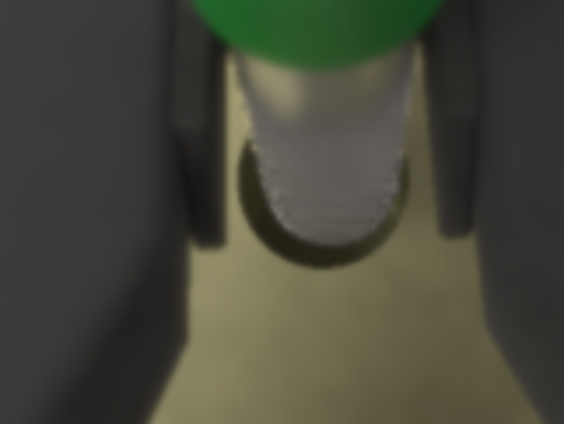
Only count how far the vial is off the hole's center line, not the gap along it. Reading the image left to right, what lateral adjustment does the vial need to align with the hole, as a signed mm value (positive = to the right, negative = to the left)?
-0.7 mm
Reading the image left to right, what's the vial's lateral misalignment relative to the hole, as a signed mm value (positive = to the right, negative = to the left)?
+0.7 mm
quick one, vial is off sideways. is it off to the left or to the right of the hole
to the right
